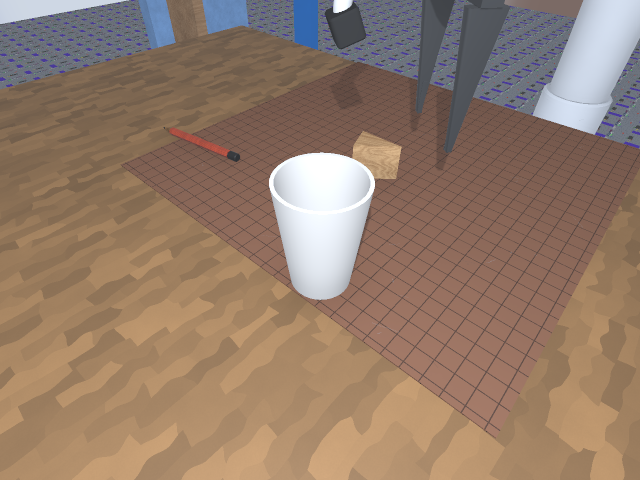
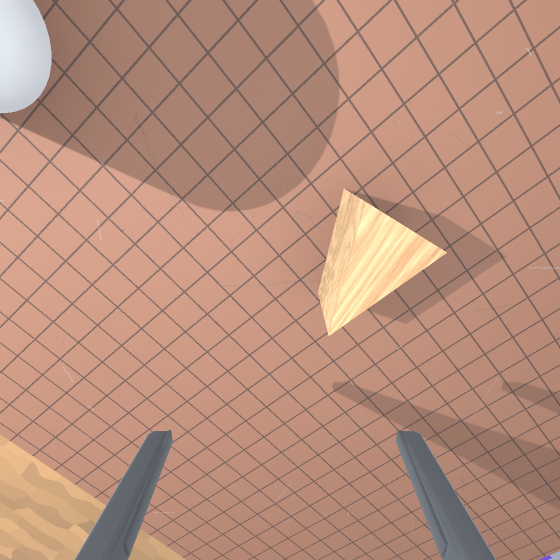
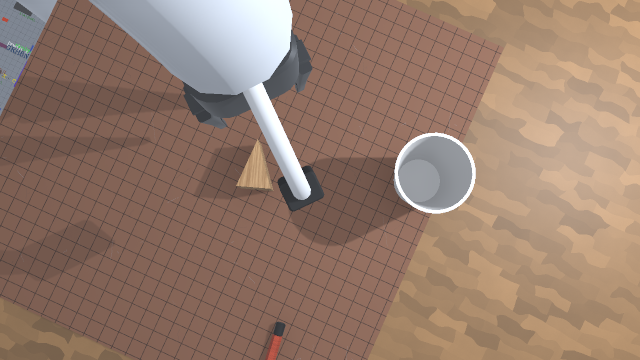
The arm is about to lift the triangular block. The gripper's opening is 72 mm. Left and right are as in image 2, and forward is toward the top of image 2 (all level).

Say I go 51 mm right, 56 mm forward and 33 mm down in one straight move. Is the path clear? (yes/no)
yes
